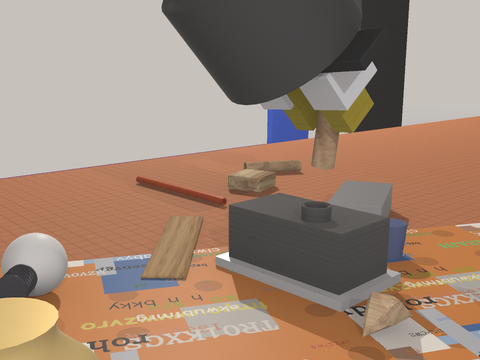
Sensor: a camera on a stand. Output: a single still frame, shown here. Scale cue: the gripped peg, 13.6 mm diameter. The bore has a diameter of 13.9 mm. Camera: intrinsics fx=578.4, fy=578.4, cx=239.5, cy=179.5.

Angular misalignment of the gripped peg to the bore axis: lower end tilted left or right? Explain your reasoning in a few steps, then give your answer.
Lower end at (322, 165)
20 mm back along its center line: (327, 133)
If it were straight, that would be at (323, 132)
The difference has a component of 3.4 px right
At about 1.75 px/mm, that's 3.4 / 1.75 = 1.9 mm
Its back end leans asin(1.9 / 20) = 5° that way, so its lower end points left
Final answer: left
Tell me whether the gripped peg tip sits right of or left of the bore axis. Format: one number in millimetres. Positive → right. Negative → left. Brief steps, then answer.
Lower end at (322, 165), bore at (316, 204)
Gap along the axis ≈ 24.4 mm
Pushed straight in, it lands at (321, 206)
Its miss has a component of 4.8 px right
Scale that way ≈ 1.69 px/mm
Offset = 4.8 / 1.69 = 2.8 mm
Final answer: 2.8
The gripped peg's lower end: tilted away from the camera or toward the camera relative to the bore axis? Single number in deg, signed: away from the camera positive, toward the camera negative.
7
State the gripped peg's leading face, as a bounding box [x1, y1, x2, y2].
[311, 162, 334, 169]
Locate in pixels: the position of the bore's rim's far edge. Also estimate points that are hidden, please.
(316, 202)
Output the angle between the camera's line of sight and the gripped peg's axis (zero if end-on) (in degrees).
73°
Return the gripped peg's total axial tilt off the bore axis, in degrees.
9°
